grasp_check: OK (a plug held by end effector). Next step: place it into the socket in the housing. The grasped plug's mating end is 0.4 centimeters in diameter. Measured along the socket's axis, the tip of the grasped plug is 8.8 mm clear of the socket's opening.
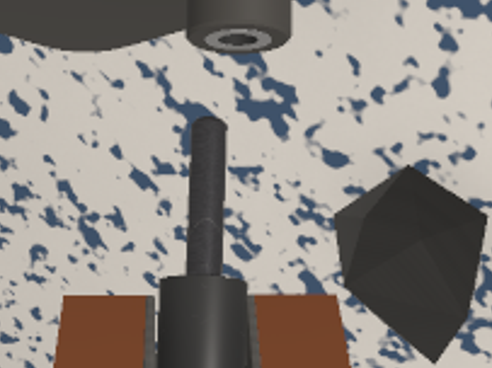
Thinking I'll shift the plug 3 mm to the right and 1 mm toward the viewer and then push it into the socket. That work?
Yes. It's already straight, so go ahead.

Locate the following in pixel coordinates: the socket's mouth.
[238, 39]

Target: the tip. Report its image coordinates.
[209, 119]

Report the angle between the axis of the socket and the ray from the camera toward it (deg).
72.8°

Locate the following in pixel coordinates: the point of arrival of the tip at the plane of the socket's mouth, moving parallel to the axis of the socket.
[209, 41]

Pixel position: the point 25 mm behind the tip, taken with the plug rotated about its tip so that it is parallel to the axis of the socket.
[208, 346]
